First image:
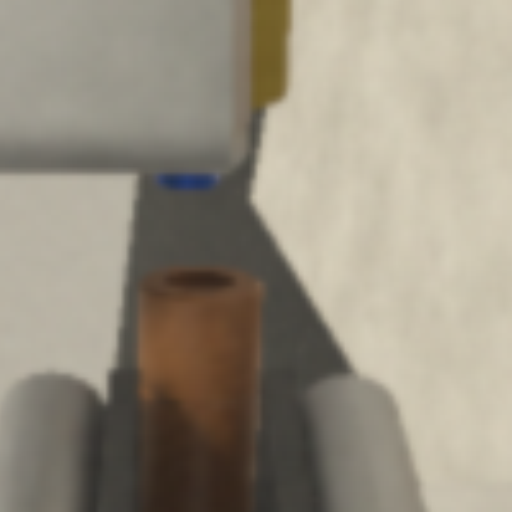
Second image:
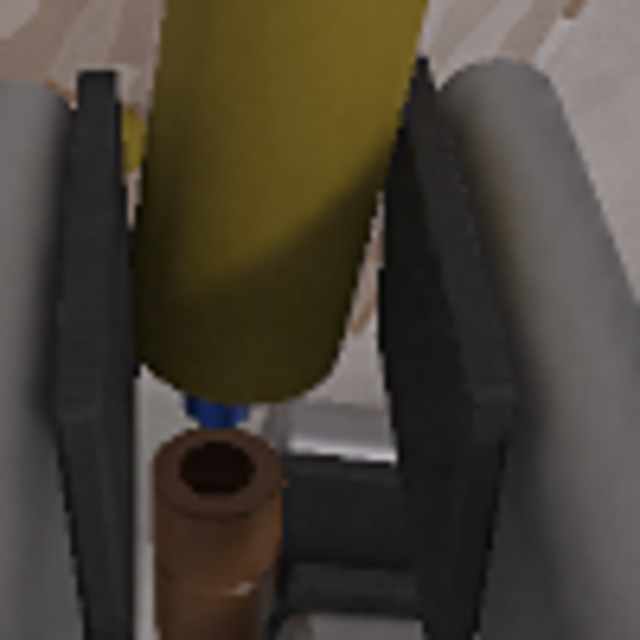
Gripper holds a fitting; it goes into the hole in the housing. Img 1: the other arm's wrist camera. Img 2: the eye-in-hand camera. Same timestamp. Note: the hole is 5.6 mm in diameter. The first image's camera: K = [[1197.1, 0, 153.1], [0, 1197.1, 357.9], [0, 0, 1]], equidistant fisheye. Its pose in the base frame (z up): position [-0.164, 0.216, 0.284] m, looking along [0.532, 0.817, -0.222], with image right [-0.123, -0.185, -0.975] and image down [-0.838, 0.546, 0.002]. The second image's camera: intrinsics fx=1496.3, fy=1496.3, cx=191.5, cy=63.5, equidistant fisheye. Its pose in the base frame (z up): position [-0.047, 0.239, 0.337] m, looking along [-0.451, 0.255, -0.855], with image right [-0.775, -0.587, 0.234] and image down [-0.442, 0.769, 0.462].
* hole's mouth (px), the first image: (200, 280)
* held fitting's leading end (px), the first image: (187, 180)
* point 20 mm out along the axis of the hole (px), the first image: (204, 23)
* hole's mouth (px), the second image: (216, 469)
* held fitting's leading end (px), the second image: (216, 405)
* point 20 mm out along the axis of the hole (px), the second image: (218, 260)
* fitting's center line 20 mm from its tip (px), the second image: (262, 173)
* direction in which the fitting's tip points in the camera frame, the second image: [-0.13, 0.84, 0.52]
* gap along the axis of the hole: 8 mm
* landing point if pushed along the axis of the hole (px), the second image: (215, 480)
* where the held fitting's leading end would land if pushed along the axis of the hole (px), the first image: (185, 279)
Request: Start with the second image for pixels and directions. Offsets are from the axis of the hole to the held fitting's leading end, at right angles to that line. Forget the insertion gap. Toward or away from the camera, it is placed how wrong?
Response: Too much toward the camera
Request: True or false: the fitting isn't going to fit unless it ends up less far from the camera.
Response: False
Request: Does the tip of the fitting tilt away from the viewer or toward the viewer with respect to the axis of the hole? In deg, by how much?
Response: 0.5° toward
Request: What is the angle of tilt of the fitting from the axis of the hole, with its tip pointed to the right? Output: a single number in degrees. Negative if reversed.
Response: -7.7
